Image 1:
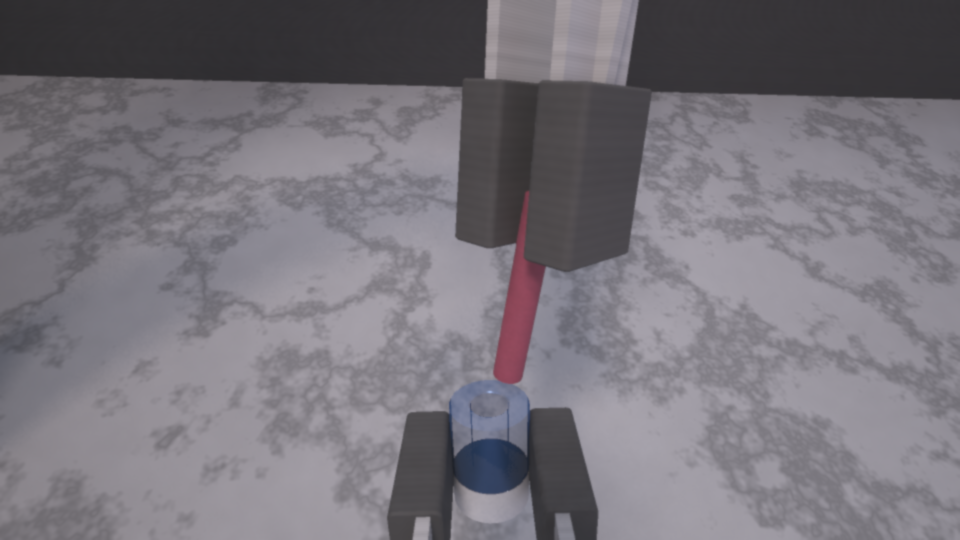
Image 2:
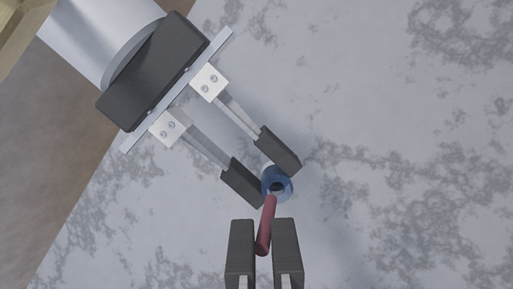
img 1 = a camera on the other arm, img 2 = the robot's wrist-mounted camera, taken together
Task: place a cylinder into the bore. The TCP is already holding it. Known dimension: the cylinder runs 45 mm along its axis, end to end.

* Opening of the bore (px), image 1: (489, 403)
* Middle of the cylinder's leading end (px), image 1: (507, 374)
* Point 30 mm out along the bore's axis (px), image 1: (486, 296)
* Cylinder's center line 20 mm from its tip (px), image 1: (521, 302)
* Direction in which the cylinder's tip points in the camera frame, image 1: [-0.14, 0.90, 0.42]
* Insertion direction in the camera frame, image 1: [0.03, 0.92, 0.40]
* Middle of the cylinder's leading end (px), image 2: (271, 199)
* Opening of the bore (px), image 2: (277, 189)
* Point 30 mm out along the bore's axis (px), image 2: (280, 211)
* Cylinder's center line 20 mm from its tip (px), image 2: (267, 218)
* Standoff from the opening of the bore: 9.6 mm
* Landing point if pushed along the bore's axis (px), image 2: (270, 192)
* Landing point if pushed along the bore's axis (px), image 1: (508, 406)
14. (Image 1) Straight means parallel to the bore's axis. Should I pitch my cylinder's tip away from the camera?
No.
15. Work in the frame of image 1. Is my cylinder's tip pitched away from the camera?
Yes.
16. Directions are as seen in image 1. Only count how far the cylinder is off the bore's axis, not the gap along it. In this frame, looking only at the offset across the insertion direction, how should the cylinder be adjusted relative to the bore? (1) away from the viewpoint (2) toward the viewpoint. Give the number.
1
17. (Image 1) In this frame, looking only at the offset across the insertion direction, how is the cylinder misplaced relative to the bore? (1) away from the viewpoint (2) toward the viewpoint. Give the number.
2
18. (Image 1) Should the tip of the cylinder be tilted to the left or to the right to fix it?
The tip should be tilted to the right.
